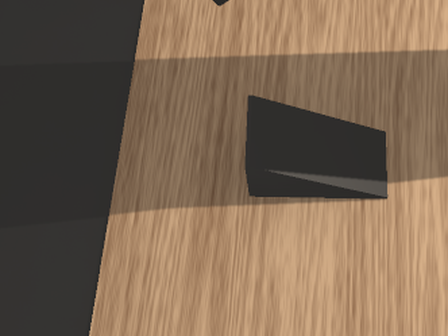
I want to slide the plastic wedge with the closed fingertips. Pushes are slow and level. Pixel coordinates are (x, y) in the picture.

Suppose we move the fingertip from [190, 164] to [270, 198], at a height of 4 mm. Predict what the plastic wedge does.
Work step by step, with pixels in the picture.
In the picture, it goes mostly right.
The center of mass is at [298, 153]. Projected to the push's height, it's at [298, 161].
The push's line passes below the center of mass.
Pushing right, below the center of mass, turns it counterclockwise.
Answer: It slides, and turns counterclockwise by about 40° (seen from above).
